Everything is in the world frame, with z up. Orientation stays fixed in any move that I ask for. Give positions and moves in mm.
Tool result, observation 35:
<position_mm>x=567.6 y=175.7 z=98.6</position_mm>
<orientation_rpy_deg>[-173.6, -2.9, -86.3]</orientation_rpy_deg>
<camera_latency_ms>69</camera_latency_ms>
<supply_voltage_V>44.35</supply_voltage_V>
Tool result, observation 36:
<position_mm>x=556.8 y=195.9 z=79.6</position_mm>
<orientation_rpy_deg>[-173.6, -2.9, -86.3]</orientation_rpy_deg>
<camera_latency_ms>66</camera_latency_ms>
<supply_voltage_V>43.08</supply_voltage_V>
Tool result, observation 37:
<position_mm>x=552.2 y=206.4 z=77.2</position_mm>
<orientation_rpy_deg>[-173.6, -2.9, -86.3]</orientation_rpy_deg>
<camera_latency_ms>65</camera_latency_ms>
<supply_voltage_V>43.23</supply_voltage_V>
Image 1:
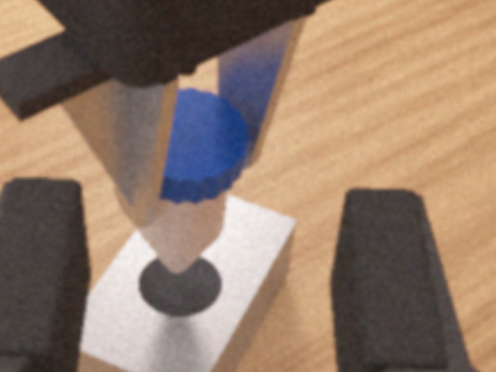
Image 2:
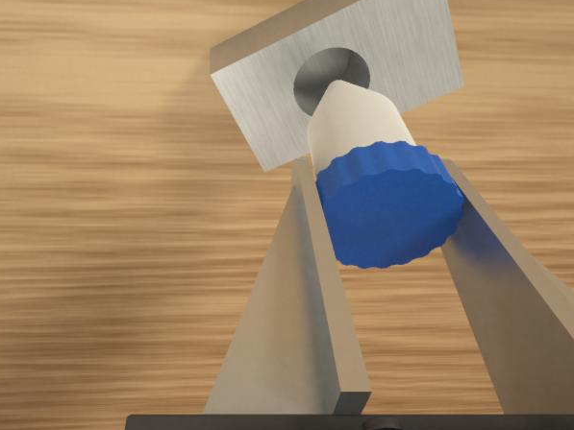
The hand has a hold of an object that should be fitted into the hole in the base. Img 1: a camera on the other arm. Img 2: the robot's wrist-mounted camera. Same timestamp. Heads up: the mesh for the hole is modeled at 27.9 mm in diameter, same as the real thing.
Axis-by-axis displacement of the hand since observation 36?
x=-4.6 y=10.5 z=-2.4
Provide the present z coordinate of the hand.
77.2 mm
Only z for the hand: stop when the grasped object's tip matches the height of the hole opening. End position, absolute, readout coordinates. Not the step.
x=552.2 y=206.4 z=69.4
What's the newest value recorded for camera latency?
65 ms
